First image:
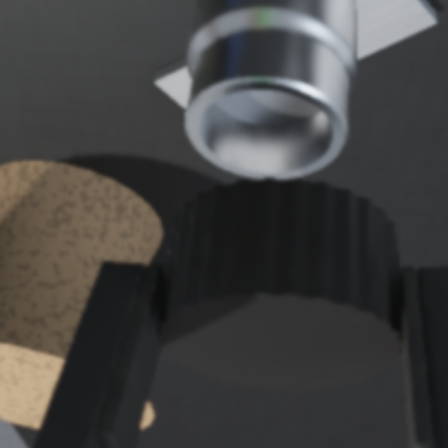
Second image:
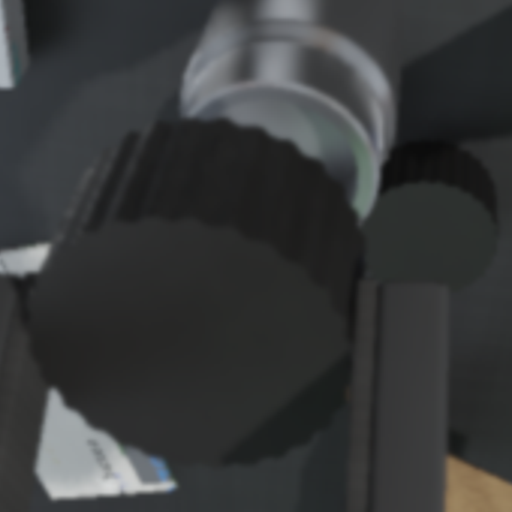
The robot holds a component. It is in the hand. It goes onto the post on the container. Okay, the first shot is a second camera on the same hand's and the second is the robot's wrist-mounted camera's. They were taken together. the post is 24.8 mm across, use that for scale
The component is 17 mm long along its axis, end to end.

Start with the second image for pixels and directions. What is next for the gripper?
Move the component 4.1 mm to the right and 1.4 mm further from the camera. Then push it straight on.
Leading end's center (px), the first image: (284, 240)
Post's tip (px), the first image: (265, 133)
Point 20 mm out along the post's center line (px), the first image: (256, 246)
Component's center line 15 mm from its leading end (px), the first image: (280, 336)
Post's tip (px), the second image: (273, 174)
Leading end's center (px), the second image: (216, 246)
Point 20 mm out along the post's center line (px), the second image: (248, 281)
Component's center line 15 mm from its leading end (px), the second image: (189, 341)
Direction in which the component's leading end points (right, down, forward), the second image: [0.02, -0.56, 0.83]
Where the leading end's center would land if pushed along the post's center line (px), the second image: (241, 156)
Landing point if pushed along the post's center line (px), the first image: (290, 144)
